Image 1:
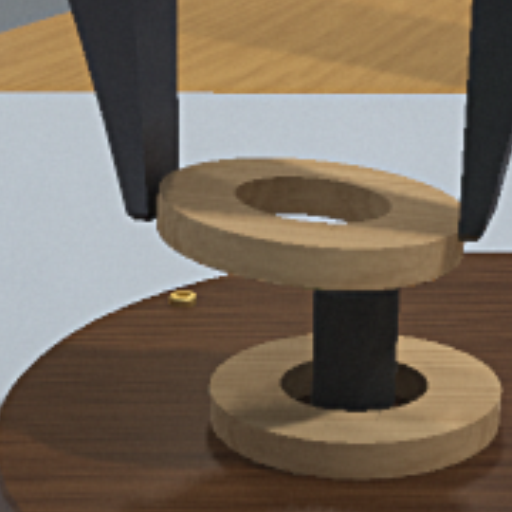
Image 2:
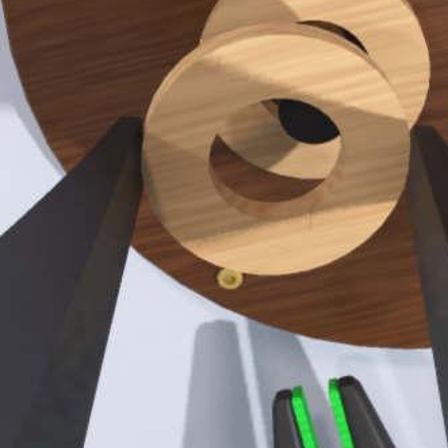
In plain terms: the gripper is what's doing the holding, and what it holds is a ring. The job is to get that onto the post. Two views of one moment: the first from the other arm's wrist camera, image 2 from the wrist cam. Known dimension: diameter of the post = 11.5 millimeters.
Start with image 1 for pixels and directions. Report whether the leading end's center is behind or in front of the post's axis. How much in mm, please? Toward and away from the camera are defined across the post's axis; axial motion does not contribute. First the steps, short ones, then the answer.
Image 1: leading end at [308, 237], post at [356, 285]
Image 2: leading end at [274, 144], post at [314, 112]
Let g be the gap along the axis, d the offset away from image 1's camera, and s the offset to the right in image 1
s ≈ -6.5 mm
In image 1 it looks 6.0 mm out along the axis: 0.95 g + 0.31 d + 0.01 s = 6.0
In image 2 it looks 4.6 mm out along the axis: 0.44 g - 0.89 d - 0.13 s = 4.6
Solving: g = 6.7 mm, d = -0.9 mm
=> 0.9 mm in front
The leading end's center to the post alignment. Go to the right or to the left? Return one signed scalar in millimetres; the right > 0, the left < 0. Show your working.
Leading end at [308, 237], post at [356, 285]
Gap along the axis ≈ 6.7 mm
Pushed straight on, it lands at [307, 287]
Its miss has a component of 49.1 px to the left
Scale that way ≈ 7.55 px/mm
Offset = 49.1 / 7.55 = 6.5 mm
=> 6.5
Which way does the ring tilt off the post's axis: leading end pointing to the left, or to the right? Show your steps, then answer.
Leading end at [308, 237]
10 mm back along its center line: [317, 161]
If it were straight, that would be at [309, 160]
The difference has a component of 8.2 px to the right
At about 7.9 px/mm, that's 8.2 / 7.9 = 1.0 mm
Its tail end leans asin(1.0 / 10) = 6° that way, so its leading end points to the left
=> left
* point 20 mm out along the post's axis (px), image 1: [361, 132]
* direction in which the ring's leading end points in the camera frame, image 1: [-0.07, 0.87, 0.49]
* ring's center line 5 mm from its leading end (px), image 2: [277, 160]
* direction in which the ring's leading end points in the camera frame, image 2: [-0.10, -0.38, 0.92]
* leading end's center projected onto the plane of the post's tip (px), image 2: [275, 124]
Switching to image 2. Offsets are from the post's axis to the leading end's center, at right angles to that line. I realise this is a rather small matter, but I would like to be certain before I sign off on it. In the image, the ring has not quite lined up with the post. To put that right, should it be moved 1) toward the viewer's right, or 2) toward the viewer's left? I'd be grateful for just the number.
1
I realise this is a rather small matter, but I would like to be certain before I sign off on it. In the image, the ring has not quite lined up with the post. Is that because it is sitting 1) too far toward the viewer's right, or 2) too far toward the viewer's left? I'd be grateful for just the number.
2
